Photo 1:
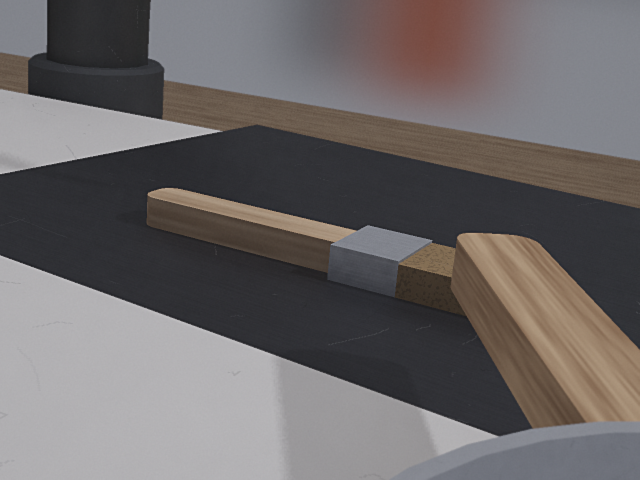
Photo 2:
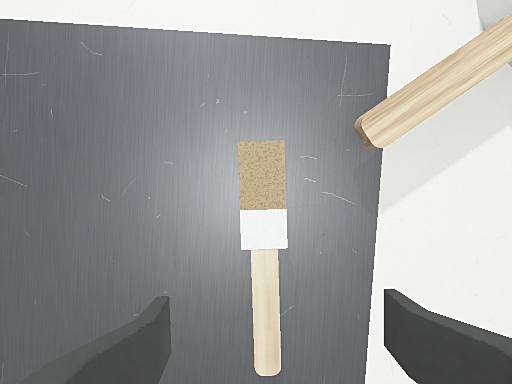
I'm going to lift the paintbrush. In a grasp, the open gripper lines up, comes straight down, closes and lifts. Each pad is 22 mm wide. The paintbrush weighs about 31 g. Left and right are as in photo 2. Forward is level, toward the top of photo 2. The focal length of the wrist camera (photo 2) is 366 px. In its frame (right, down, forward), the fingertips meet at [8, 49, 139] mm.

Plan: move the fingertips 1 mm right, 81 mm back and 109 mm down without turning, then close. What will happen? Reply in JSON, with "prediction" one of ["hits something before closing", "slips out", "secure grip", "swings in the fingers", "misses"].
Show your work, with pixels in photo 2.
Open fingertips: [206, 373] and [324, 369]
Their height above the table: 7 mm
Way in: clear.
The fingers overlap it by 5 mm from their tips.
Width at the pads: 17 mm
Once gripped, the pads press on it head-on.
Weight: about 31 g
Center of mass: [263, 246], 82 mm horizontally from the middle of where it's gripped
The pads can hold that.
Answer: {"prediction": "secure grip"}
